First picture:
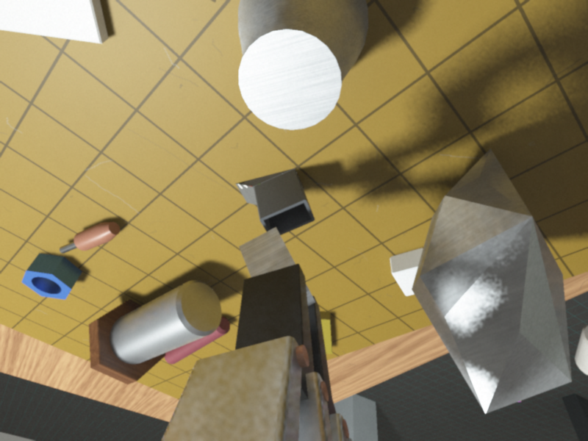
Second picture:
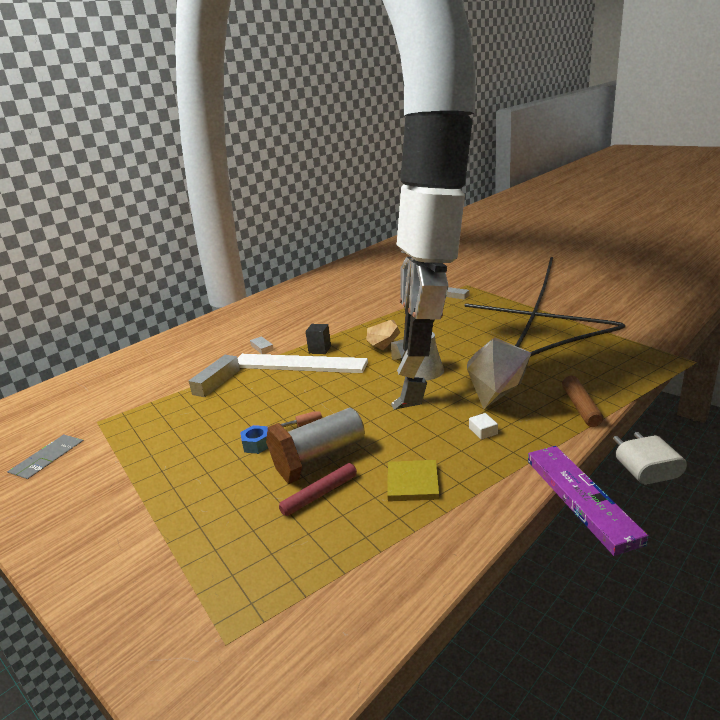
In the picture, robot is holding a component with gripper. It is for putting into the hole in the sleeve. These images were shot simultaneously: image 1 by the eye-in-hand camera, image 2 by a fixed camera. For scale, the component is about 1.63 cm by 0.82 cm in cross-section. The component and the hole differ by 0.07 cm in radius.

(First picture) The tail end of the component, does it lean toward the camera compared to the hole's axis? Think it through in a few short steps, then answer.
Tip at (261, 242)
10 mm back along its center line: (269, 260)
If it were straight, that would be at (264, 260)
The difference has a component of 1.6 px away from the camera
At about 1.9 px/mm, that's 1.6 / 1.9 = 0.8 mm
Its tail end leans asin(0.8 / 10) = 5° that way, so its tip points toward the camera
Answer: no
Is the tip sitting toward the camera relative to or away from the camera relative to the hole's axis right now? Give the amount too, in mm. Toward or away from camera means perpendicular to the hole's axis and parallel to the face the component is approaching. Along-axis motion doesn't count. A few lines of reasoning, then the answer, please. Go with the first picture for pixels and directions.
The first picture: tip at (261, 242), hole at (287, 219)
The second picture: tip at (405, 374), hole at (416, 379)
Let g be the gap along the axis, d the offset away from the first picture's camera, and s the offset to the right in the first picture
s ≈ -12.6 mm
In the first picture it looks 5.9 mm out along the axis: 0.63 g + 0.78 d + 0.05 s = 5.9
In the second picture it looks 2.1 mm out along the axis: 0.91 g - 0.4 d + 0.07 s = 2.1
Solving: g = 5.1 mm, d = 4.2 mm
Answer: 4.2 mm away
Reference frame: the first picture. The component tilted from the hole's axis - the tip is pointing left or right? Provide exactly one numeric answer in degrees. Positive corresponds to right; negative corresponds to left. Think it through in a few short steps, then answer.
Tip at (261, 242)
10 mm back along its center line: (269, 260)
If it were straight, that would be at (264, 260)
The difference has a component of 4.6 px right
At about 2.64 px/mm, that's 4.6 / 2.64 = 1.7 mm
Its tail end leans asin(1.7 / 10) = 10° that way, so its tip points left
Answer: -10
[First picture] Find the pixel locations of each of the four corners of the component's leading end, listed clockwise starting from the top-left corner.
(238, 246), (275, 227), (282, 239), (246, 258)
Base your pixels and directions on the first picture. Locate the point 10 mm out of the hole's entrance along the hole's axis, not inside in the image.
(292, 235)
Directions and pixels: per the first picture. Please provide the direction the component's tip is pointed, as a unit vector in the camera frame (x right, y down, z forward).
[-0.37, -0.62, 0.70]
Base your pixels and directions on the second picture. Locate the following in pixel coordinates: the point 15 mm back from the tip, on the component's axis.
(411, 362)
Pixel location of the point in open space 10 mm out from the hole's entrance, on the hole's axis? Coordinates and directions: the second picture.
(418, 370)
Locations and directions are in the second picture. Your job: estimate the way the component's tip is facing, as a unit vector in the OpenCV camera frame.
[-0.36, 0.81, 0.45]
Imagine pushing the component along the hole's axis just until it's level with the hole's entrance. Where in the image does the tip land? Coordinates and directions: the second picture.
(404, 379)
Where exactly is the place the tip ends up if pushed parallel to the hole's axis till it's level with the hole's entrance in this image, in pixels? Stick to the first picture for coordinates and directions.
(259, 234)
